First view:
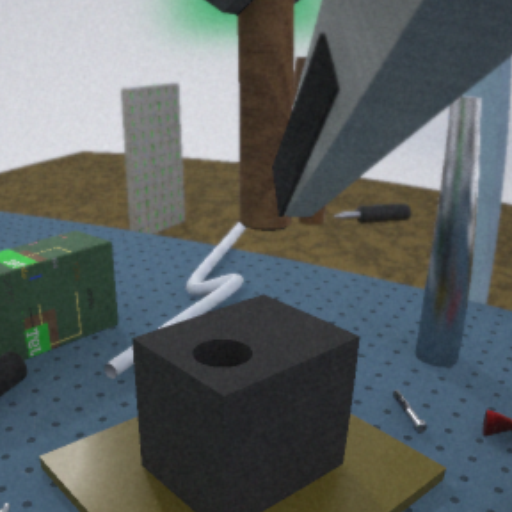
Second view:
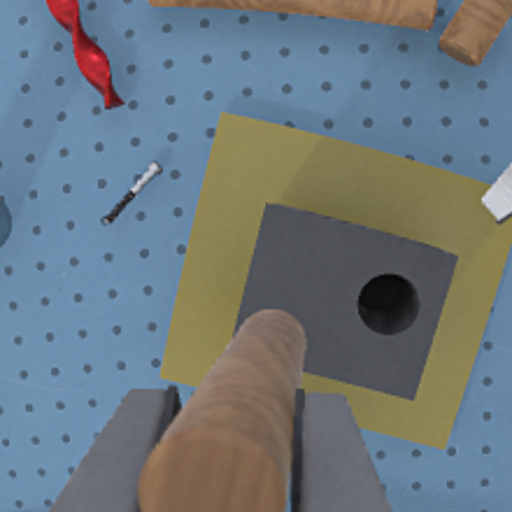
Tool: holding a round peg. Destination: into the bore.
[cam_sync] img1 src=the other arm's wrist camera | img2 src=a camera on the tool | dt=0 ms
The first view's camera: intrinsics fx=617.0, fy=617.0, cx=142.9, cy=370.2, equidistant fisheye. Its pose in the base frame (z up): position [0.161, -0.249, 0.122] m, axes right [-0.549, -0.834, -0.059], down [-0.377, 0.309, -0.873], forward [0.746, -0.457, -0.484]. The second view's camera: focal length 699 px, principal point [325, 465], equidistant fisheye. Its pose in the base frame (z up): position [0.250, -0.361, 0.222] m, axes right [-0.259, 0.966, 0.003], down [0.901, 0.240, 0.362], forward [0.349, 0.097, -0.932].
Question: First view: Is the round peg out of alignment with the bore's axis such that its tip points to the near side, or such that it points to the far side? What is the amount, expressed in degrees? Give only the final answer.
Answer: 0.6° to the far side
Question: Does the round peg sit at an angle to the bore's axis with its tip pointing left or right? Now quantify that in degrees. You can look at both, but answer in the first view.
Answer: 0.8° left
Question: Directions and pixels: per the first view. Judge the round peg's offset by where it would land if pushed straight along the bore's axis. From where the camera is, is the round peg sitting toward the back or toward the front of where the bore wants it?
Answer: back
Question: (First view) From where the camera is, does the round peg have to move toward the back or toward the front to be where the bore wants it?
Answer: front
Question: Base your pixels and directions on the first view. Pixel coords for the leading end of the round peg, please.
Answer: [265, 224]
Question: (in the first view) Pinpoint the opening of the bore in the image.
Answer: [222, 352]
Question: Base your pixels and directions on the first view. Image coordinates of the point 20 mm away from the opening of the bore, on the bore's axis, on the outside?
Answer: [222, 280]
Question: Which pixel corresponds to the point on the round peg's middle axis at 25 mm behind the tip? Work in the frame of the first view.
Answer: [266, 135]
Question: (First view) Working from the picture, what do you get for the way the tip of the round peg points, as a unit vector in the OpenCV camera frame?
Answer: [0.05, 0.87, 0.50]
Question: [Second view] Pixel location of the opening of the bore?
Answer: [388, 304]
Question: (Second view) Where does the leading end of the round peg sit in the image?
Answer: [272, 342]
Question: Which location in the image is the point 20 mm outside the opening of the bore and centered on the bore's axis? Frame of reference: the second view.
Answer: [397, 317]
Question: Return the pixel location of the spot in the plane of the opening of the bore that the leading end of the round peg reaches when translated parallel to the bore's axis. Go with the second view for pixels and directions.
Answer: [279, 321]
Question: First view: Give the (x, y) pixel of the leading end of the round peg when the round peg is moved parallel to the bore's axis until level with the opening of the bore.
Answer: [263, 313]
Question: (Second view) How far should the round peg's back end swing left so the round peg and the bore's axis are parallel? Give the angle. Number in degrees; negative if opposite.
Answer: +0.1
